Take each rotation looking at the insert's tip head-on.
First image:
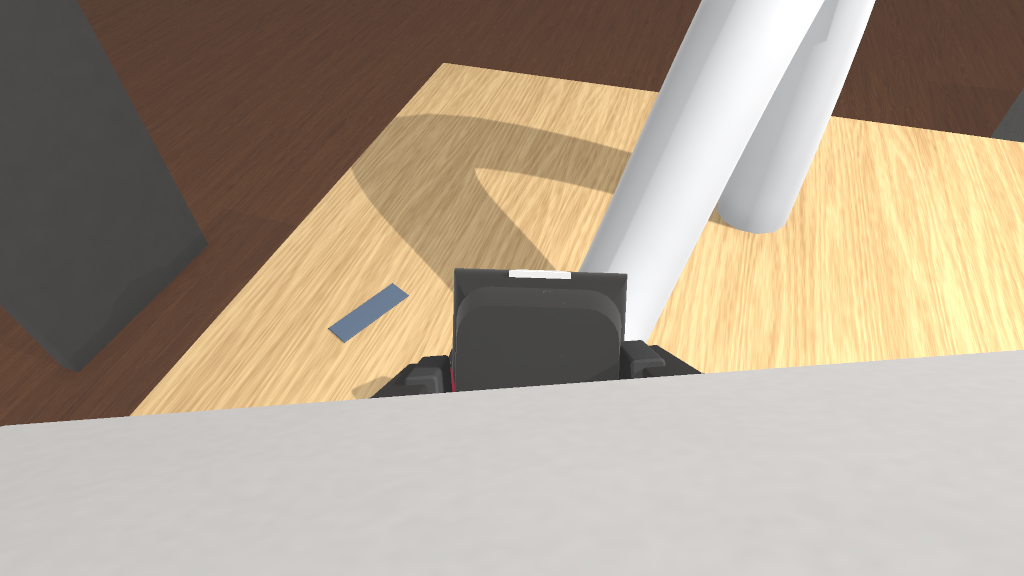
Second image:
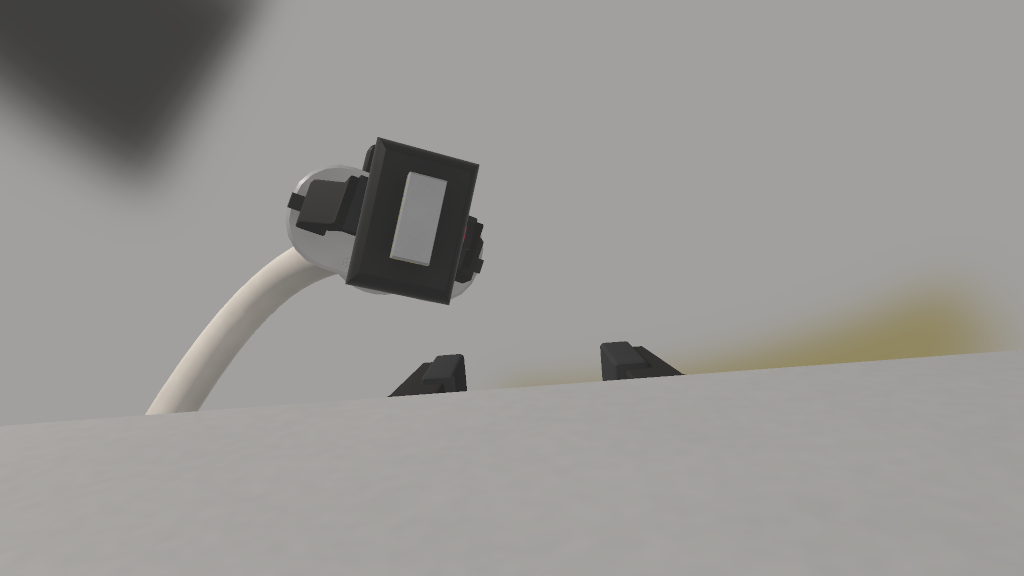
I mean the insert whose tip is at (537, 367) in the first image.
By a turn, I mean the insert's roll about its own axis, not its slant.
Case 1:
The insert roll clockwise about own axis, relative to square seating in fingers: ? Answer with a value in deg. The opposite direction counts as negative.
-6.5
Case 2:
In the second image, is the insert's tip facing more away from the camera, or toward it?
Toward
